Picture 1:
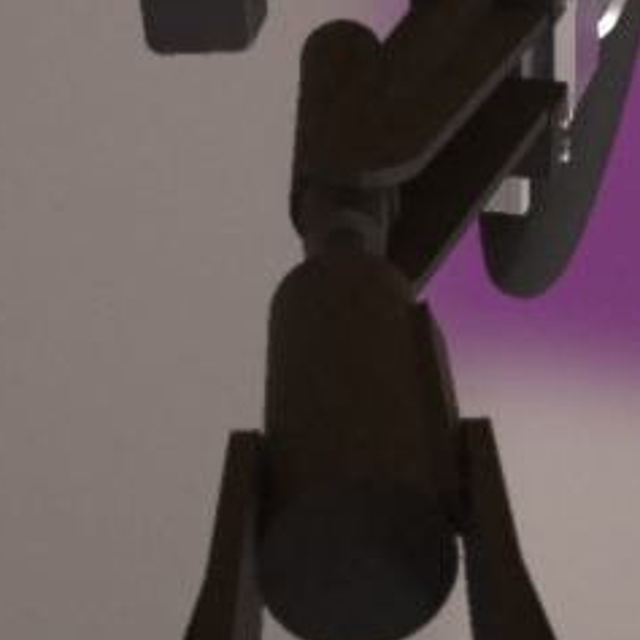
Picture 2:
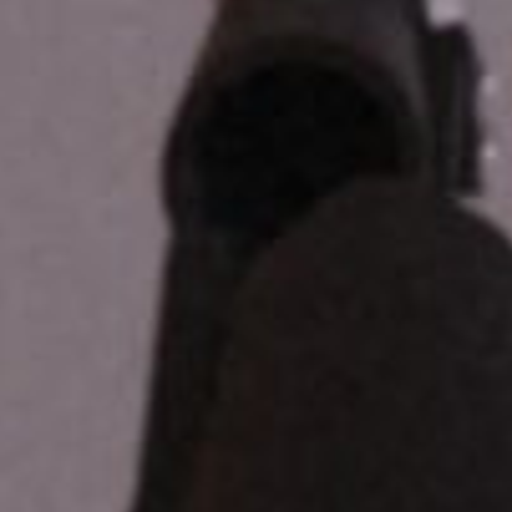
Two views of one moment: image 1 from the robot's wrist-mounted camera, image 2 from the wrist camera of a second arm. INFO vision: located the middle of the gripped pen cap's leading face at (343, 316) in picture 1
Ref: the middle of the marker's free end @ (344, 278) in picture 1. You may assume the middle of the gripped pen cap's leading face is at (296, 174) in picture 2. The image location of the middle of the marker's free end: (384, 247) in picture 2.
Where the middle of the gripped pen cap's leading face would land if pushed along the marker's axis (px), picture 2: (288, 252)
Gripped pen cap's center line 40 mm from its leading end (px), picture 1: (356, 531)
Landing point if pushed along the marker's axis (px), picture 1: (342, 240)
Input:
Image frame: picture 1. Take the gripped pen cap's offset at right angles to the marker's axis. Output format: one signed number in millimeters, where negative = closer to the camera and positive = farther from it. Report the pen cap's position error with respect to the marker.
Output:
-6
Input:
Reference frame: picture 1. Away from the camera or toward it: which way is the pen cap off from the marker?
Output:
toward
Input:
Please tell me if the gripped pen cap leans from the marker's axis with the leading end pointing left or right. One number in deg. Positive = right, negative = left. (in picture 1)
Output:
-2
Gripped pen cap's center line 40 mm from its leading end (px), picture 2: (306, 79)
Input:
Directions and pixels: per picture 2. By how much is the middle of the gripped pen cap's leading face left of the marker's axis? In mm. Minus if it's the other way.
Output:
+6
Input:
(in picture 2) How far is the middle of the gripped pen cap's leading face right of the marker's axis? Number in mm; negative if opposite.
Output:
-6
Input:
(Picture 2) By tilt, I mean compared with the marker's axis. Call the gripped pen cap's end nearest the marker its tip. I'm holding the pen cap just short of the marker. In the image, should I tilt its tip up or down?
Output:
Down
